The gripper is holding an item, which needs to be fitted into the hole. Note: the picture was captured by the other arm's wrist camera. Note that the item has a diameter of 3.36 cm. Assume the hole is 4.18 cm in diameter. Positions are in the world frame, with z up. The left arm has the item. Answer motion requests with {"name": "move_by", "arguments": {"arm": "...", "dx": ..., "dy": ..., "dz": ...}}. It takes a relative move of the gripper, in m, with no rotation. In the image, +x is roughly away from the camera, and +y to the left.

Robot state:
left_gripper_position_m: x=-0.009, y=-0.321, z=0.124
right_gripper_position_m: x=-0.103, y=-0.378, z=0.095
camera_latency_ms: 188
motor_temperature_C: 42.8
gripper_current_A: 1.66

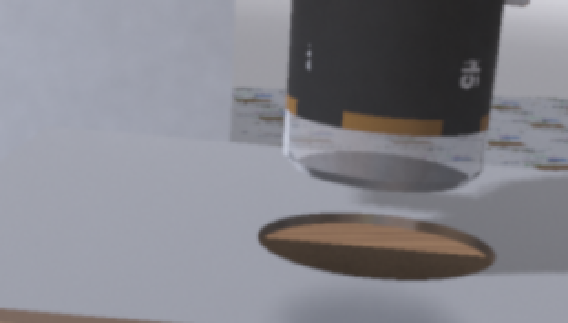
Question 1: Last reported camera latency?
188 ms
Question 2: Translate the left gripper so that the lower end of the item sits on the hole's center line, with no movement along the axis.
{"name": "move_by", "arguments": {"arm": "left", "dx": 0.002, "dy": 0.000, "dz": 0.000}}
